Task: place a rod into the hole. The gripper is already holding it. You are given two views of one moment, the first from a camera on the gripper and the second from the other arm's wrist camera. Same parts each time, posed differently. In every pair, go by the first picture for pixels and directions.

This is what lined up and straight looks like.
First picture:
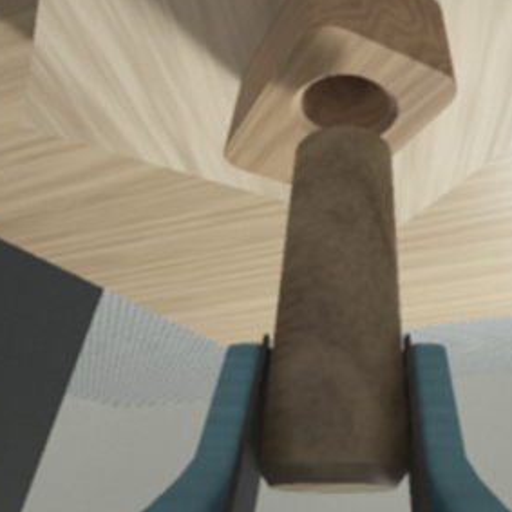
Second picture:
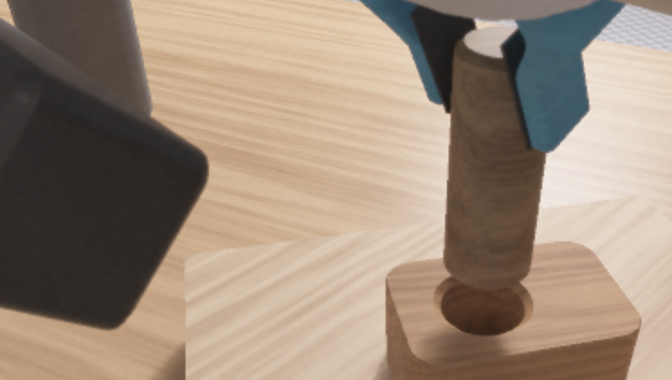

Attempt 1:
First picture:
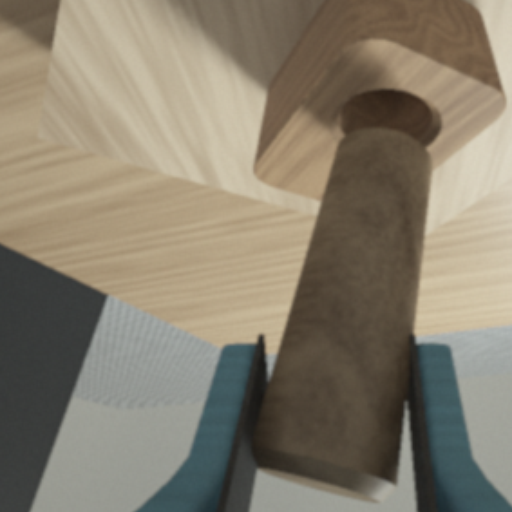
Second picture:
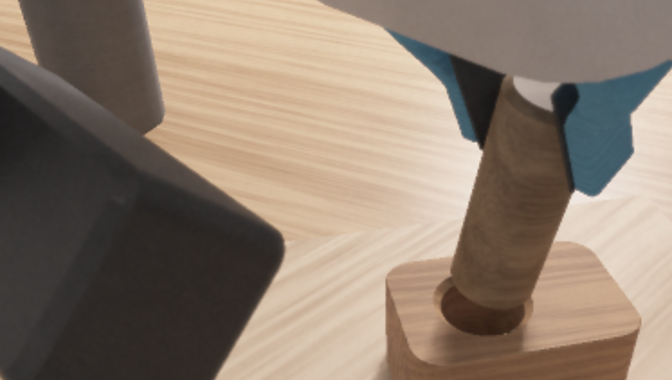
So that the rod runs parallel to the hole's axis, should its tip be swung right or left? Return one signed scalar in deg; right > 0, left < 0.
-11.3
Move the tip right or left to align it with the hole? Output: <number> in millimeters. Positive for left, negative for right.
-0.2
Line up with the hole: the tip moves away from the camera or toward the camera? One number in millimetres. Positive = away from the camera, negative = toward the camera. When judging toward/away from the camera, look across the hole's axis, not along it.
-2.4
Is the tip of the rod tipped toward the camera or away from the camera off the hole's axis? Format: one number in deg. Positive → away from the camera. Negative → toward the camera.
0.7
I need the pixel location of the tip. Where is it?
[385, 152]
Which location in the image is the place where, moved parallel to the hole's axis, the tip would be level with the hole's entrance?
[384, 133]

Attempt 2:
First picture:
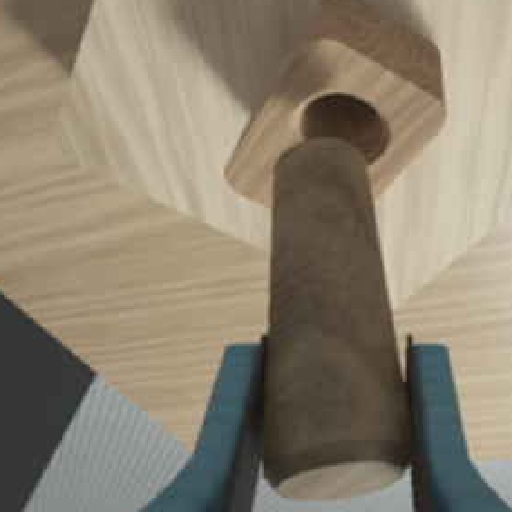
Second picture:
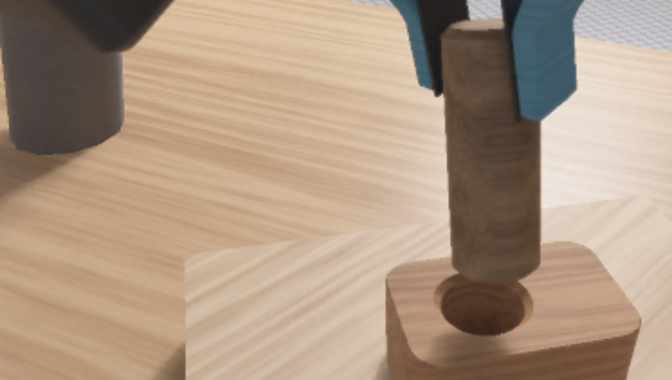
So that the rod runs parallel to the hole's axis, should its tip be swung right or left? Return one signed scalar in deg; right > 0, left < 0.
13.3
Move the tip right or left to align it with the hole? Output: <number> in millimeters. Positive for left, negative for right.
-3.0
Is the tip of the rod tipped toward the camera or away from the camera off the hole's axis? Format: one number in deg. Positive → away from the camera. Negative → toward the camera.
-3.3
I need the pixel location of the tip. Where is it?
[320, 165]
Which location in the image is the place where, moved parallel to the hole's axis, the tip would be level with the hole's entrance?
[328, 131]

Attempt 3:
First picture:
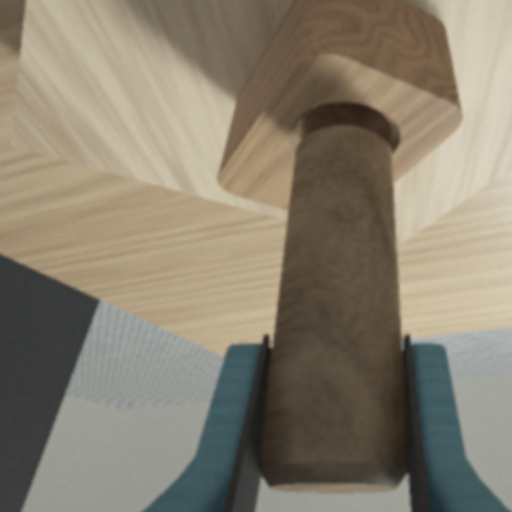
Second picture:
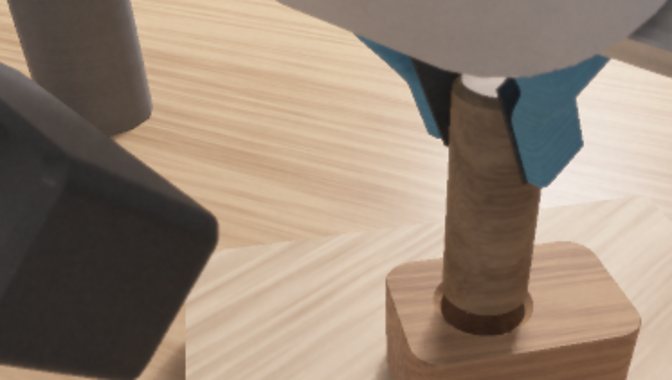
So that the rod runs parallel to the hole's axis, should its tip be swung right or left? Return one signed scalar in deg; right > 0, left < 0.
0.1
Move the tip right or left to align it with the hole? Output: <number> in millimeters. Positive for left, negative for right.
0.0
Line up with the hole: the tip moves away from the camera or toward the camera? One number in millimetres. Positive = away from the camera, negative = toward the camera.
0.0
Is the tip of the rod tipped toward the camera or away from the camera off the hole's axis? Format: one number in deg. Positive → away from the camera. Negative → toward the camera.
0.0
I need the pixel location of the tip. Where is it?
[344, 149]
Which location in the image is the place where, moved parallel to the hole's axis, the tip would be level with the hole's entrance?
[344, 139]

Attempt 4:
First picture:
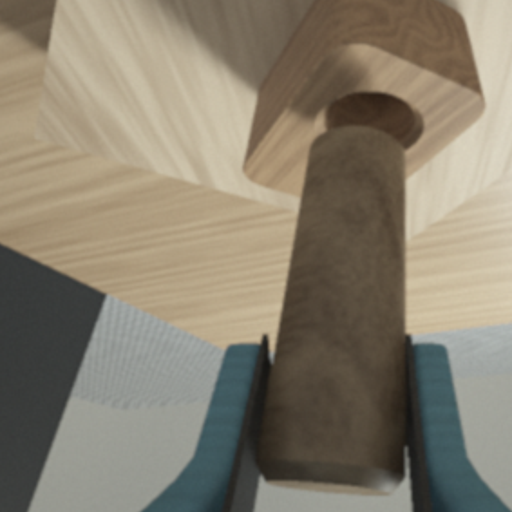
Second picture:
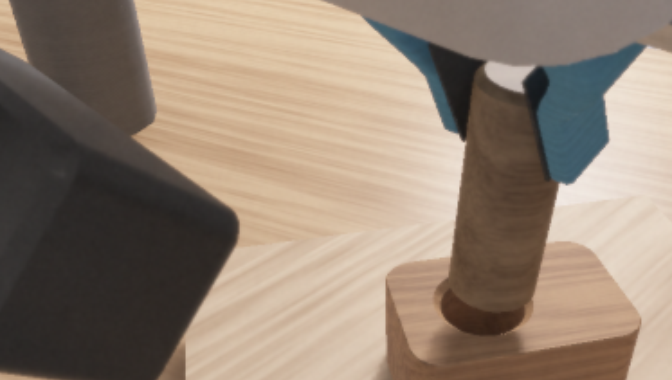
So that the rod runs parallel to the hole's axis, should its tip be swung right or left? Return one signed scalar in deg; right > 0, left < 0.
-3.8
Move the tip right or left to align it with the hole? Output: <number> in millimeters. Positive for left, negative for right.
-2.7
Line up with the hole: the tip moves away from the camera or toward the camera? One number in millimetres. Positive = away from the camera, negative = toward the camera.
0.9
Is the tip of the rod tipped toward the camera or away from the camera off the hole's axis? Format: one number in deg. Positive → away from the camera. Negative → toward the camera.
-0.2
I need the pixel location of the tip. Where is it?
[358, 149]
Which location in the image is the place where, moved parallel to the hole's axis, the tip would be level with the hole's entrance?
[358, 125]
